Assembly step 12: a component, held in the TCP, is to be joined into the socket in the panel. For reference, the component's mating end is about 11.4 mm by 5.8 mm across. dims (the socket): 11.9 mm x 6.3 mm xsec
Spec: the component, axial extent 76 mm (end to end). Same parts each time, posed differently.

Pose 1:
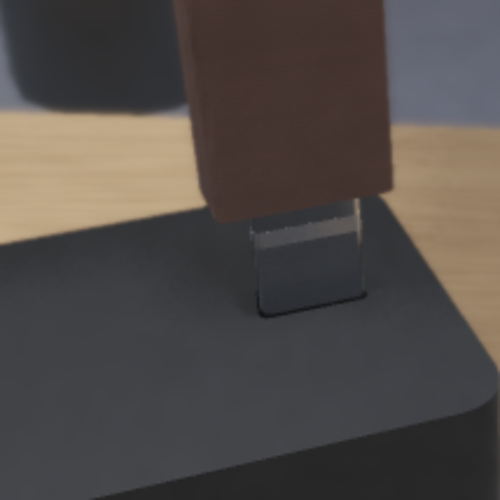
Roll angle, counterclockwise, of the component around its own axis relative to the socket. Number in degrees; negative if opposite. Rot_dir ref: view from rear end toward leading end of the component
0
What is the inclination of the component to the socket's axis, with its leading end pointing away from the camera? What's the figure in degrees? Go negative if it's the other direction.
0
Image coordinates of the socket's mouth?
(307, 293)
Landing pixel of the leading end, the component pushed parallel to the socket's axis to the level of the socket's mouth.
(307, 293)

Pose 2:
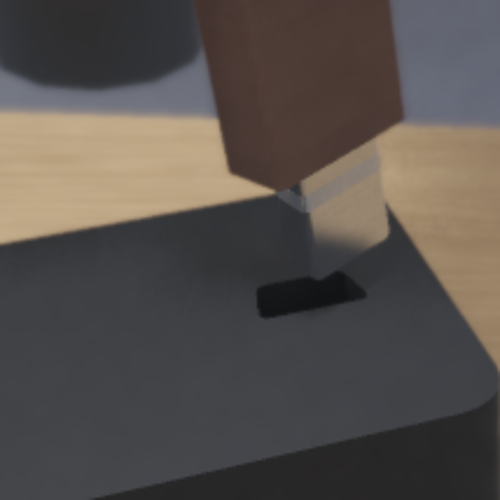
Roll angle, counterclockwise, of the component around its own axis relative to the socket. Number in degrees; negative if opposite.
29
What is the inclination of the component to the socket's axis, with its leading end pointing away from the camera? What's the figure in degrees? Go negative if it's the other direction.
-1
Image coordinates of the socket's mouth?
(307, 293)
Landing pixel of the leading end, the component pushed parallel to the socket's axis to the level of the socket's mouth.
(338, 286)

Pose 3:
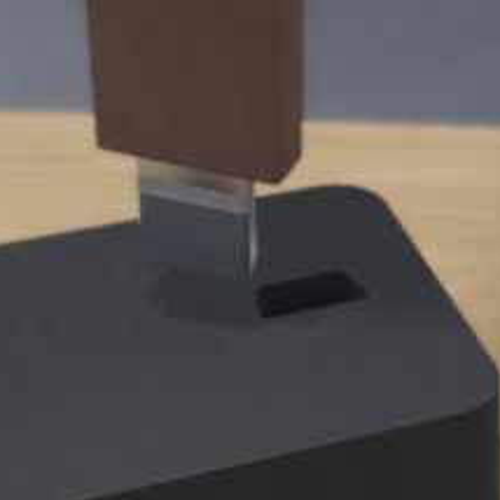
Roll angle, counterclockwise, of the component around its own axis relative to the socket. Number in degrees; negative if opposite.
-35
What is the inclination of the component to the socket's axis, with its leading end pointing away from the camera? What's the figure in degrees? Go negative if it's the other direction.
-1
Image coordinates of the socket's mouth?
(307, 293)
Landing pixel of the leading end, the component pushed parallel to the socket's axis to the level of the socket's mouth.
(211, 315)

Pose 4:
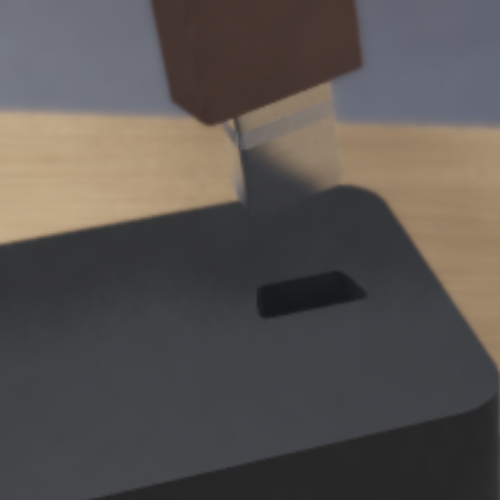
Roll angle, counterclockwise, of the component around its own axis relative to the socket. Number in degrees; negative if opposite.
16
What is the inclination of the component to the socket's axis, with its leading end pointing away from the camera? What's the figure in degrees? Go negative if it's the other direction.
1
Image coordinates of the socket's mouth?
(307, 293)
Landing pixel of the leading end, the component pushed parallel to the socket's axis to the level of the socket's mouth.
(293, 269)

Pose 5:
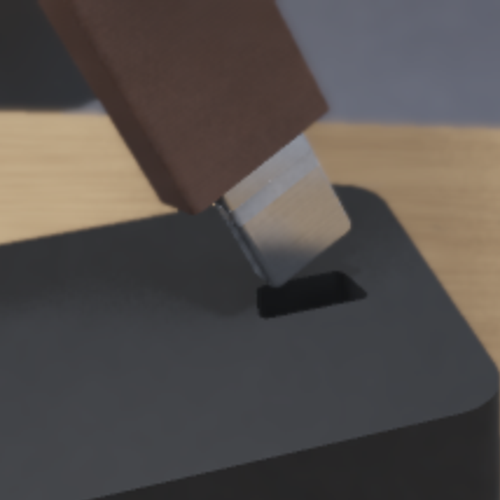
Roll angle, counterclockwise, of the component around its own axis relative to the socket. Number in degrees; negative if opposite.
20
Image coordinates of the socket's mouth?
(307, 293)
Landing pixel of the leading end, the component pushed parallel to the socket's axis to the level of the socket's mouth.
(304, 285)

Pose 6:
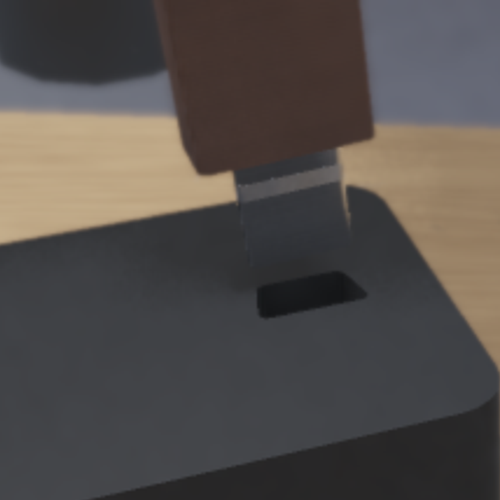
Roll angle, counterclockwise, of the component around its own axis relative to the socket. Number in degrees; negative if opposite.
0
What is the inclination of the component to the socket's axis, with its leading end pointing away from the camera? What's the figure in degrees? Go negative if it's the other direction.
1
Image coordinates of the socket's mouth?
(307, 293)
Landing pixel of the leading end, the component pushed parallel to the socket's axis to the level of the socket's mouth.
(297, 272)

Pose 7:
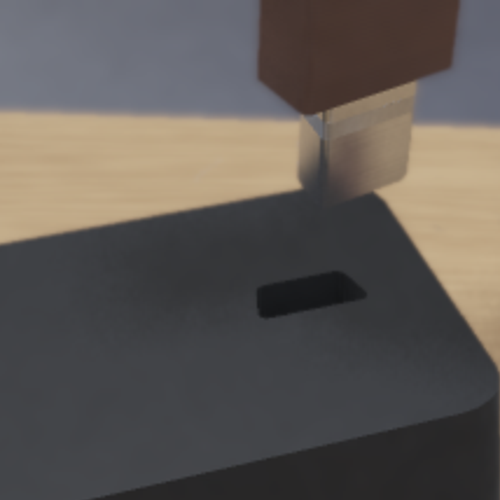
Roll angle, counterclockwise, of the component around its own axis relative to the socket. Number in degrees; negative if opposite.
21
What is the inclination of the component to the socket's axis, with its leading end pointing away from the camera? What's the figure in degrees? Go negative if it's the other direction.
5
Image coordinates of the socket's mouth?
(307, 293)
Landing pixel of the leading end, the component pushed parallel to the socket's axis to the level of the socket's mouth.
(356, 300)

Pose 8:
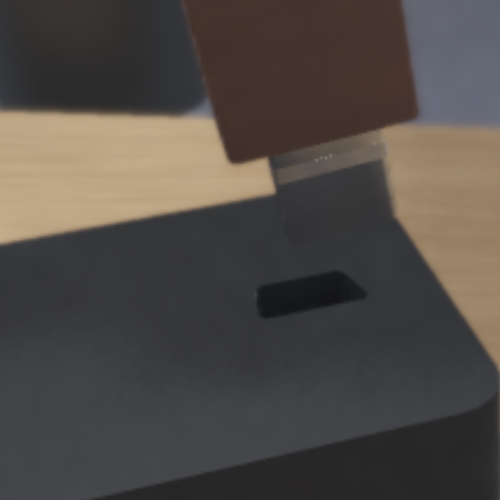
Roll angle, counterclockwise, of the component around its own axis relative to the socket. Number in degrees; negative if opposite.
-5
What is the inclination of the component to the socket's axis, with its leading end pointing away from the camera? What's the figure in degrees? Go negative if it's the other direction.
11
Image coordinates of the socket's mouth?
(307, 293)
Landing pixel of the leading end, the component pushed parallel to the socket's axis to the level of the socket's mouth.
(345, 312)
